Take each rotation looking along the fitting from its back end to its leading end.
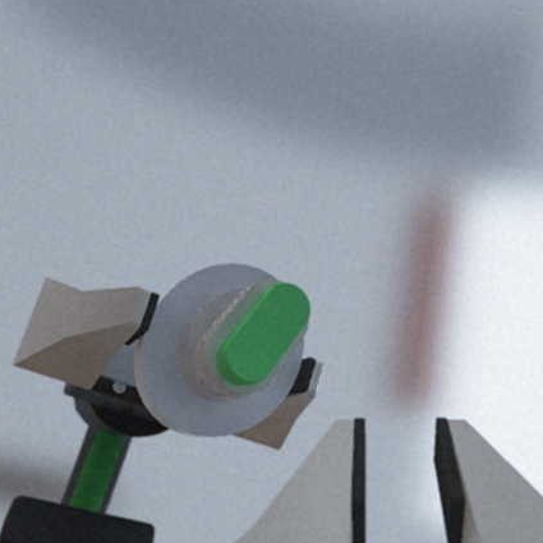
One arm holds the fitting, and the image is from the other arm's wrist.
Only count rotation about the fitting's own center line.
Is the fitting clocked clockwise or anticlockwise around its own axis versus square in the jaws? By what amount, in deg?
20° anticlockwise
